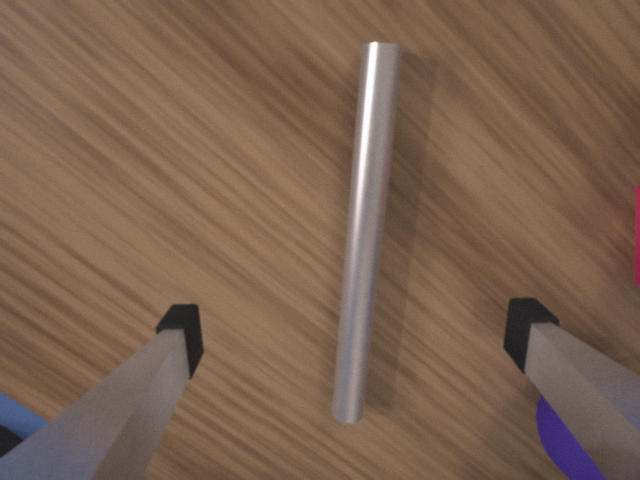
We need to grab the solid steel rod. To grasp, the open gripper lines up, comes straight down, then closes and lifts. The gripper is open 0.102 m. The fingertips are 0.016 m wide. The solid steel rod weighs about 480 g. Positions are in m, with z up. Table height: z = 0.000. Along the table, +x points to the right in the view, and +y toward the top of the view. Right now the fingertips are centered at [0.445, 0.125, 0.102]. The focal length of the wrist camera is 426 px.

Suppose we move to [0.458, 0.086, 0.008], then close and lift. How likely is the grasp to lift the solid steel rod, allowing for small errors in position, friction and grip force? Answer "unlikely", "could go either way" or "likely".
could go either way
